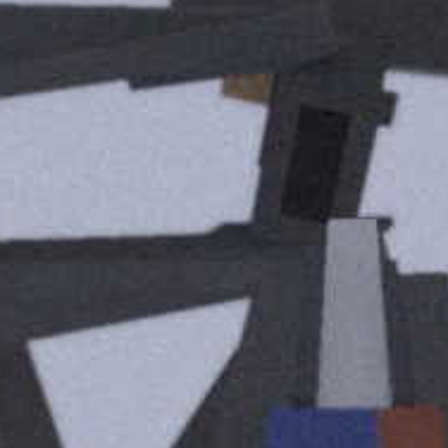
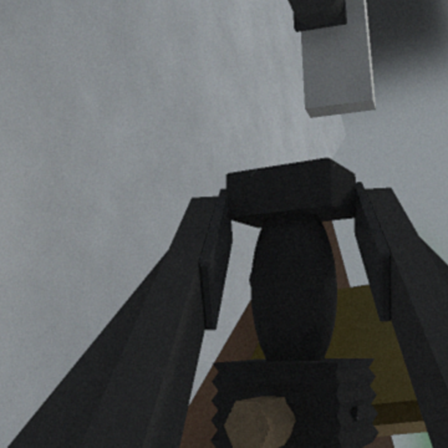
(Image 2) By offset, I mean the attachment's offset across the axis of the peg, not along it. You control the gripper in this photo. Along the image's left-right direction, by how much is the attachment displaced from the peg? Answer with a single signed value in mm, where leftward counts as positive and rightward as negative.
+11 mm
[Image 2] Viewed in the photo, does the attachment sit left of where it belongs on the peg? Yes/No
Yes
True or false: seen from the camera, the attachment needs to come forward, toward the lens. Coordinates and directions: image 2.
False
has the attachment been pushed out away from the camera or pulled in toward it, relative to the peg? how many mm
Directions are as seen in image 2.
pulled in toward the camera, 3 mm
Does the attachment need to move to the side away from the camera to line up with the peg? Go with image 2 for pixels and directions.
Yes
